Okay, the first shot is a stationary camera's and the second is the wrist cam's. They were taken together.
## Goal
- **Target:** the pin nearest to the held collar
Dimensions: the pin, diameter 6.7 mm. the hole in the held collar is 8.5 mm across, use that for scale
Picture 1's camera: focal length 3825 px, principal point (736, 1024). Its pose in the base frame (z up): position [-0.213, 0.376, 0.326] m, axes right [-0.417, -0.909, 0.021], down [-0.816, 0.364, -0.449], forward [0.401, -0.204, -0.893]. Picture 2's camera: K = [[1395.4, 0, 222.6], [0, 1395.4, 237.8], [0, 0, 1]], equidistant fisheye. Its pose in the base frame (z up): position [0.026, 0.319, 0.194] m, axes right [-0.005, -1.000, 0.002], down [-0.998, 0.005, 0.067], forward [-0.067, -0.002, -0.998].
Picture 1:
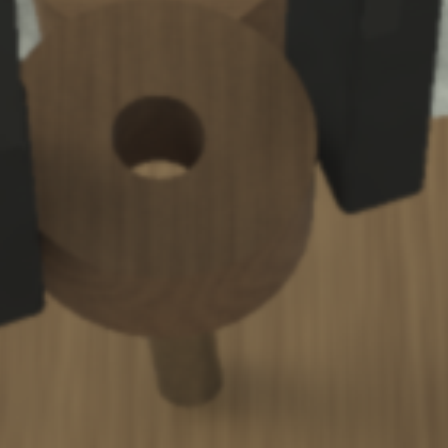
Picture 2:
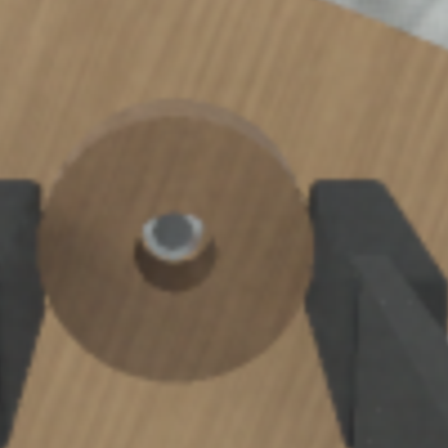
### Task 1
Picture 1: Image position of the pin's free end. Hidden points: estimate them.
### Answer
(162, 228)
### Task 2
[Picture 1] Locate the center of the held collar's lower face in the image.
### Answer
(160, 202)
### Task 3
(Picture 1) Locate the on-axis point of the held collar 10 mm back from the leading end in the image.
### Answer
(158, 147)
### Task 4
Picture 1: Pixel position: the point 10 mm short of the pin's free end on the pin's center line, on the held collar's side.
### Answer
(150, 160)
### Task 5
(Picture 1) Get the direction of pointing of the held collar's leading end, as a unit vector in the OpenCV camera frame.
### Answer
[-0.13, 0.30, 0.95]
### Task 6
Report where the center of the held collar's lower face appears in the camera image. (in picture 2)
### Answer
(175, 224)
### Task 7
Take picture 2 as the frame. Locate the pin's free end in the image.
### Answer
(172, 230)
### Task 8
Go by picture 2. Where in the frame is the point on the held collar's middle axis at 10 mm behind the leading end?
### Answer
(175, 248)
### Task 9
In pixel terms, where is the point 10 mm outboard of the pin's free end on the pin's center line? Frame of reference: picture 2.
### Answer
(169, 236)
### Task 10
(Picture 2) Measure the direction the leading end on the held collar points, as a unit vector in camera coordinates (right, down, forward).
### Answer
[-0.03, -0.26, 0.97]
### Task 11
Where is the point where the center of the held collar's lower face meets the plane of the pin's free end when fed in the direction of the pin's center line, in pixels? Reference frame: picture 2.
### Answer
(176, 223)
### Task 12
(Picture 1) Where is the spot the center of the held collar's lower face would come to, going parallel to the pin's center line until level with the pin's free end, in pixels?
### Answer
(163, 221)
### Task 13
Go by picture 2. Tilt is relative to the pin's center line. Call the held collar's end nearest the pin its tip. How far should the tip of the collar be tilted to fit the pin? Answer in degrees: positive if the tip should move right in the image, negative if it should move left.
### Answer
+2°
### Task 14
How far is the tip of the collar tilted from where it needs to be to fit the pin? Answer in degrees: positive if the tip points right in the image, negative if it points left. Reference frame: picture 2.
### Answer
-2°
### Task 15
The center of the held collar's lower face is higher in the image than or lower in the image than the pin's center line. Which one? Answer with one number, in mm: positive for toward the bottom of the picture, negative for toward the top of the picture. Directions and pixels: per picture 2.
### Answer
-1
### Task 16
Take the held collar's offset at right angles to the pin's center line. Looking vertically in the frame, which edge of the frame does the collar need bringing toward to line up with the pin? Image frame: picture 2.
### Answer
The bottom edge
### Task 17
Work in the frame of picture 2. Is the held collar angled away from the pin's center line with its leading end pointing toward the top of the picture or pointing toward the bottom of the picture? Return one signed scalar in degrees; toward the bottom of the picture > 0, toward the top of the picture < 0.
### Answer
-11
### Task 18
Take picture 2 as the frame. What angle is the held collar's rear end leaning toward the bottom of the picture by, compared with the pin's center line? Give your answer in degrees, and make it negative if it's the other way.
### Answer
11
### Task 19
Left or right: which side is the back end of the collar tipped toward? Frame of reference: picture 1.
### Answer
Right
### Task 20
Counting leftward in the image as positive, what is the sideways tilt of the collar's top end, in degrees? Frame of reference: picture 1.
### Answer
-4°
